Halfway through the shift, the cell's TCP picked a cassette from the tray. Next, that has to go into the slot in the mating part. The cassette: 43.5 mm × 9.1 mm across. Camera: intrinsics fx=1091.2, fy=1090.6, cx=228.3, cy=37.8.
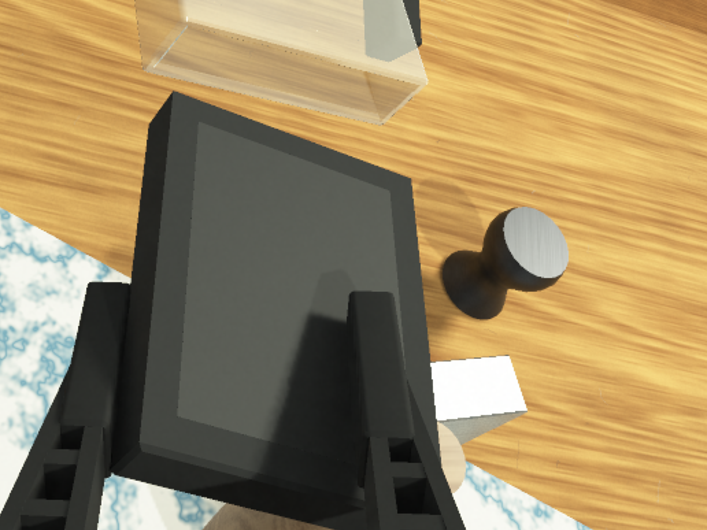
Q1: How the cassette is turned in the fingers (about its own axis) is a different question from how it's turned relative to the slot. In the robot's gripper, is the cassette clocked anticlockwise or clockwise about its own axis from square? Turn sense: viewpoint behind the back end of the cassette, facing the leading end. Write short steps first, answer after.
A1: Across its leading end, its midline runs from (165, 105) to (392, 188)
Square in the fingers, that would run from (153, 144) to (412, 153)
So it's rolled about 27° clockwise
Answer: clockwise
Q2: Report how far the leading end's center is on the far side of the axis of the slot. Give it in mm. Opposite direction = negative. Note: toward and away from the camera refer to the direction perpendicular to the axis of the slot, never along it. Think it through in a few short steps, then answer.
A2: Leading end at (282, 148), slot at (291, 77)
Gap along the axis ≈ 10.4 mm
Pushed straight in, it lands at (272, 96)
Its miss has a component of 15.0 px further from the camera
Scale that way ≈ 3.44 px/mm
Offset = 15.0 / 3.44 = 4.4 mm
Answer: 4.4
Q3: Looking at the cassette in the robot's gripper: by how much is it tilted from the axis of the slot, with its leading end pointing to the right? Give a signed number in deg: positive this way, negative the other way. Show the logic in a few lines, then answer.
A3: Leading end at (282, 148)
50 mm back along its center line: (282, 447)
If it were straight, that would be at (347, 461)
The difference has a component of 58.4 px to the left
At about 7.58 px/mm, that's 58.4 / 7.58 = 7.7 mm
Its back end leans asin(7.7 / 50) = 9° that way, so its leading end points to the right
Answer: 9
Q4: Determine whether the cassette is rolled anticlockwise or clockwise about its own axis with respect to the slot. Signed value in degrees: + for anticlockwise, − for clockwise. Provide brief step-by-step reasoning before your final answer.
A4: Across its leading end, its midline runs from (165, 105) to (392, 188)
Matched to the slot, that would run from (167, 102) to (388, 191)
So it's rolled about 3° anticlockwise
Answer: 3
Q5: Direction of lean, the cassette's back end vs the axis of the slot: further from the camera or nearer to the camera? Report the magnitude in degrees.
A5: nearer, 9°
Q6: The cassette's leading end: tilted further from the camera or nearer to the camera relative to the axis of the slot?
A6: further
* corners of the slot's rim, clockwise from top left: (188, 30), (413, 87), (379, 118), (159, 67)
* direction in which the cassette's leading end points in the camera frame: [0.03, -0.70, 0.71]
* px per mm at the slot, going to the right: 6.1
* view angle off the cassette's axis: 50°
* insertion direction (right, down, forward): [-0.14, -0.78, 0.61]
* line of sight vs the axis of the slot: 55°
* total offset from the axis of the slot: 5.8 mm
